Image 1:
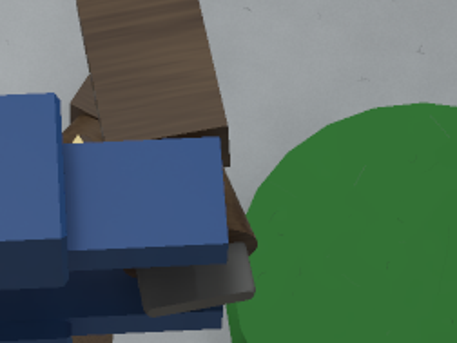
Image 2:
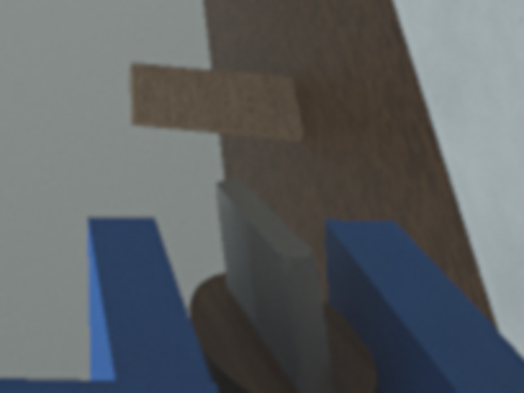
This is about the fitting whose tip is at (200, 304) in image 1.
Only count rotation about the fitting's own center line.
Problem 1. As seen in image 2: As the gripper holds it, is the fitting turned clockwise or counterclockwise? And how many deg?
4° counterclockwise

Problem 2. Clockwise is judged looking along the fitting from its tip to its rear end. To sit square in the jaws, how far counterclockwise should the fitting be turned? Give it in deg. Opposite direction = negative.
-4

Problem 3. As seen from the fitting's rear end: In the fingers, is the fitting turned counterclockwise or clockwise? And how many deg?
4° clockwise
